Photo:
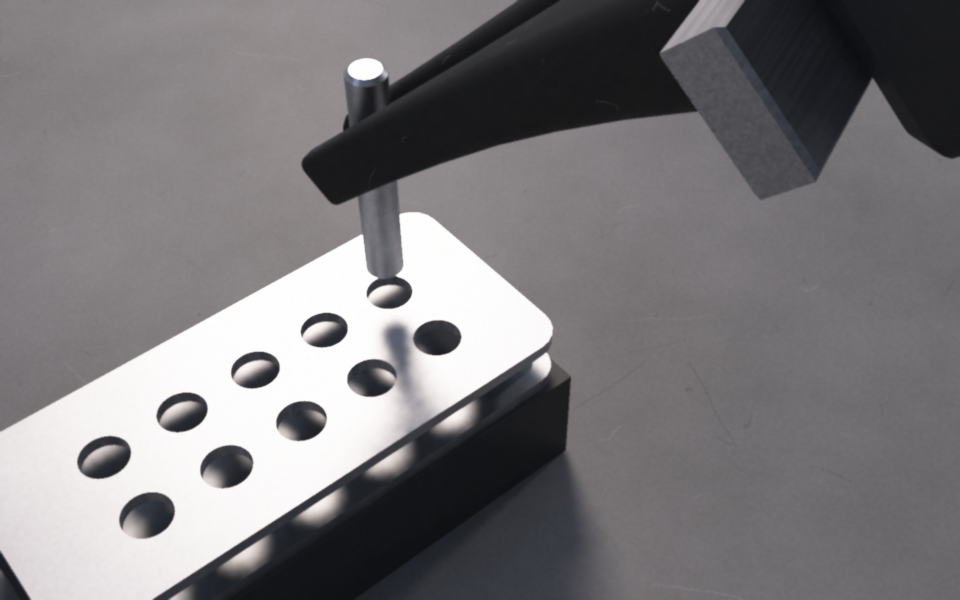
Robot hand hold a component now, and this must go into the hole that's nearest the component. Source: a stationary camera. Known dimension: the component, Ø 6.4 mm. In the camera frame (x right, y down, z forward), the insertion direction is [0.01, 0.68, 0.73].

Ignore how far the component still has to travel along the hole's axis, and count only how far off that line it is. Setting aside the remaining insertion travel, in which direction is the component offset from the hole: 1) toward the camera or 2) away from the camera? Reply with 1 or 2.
1
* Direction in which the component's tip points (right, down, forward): [0.01, 0.68, 0.73]
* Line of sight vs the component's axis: 45 degrees

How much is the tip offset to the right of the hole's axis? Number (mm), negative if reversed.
-0.3
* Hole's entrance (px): (389, 292)
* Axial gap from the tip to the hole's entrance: 6.7 mm
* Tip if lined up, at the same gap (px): (386, 265)
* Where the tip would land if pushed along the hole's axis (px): (388, 295)
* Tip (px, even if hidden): (385, 268)
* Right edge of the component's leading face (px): (399, 267)
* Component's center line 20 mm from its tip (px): (376, 178)
